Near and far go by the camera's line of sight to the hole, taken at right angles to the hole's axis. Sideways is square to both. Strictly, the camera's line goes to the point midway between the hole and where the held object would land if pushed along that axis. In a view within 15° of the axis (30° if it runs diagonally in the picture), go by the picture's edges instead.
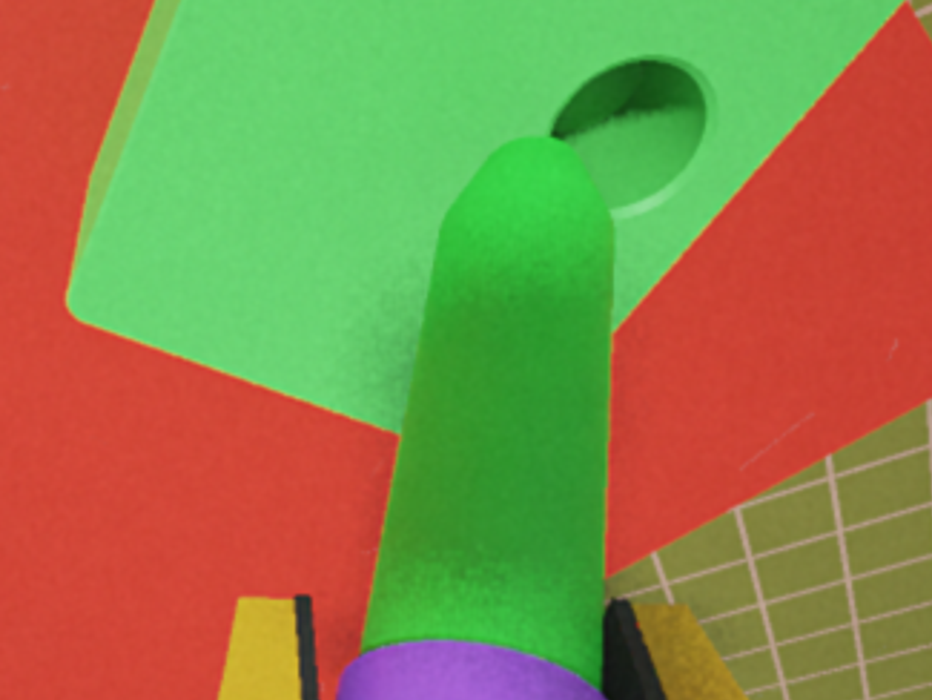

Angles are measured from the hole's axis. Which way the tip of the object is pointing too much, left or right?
It points too much to the right.

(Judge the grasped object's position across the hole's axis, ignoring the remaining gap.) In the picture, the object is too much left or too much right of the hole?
Too much left

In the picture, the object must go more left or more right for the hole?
More right
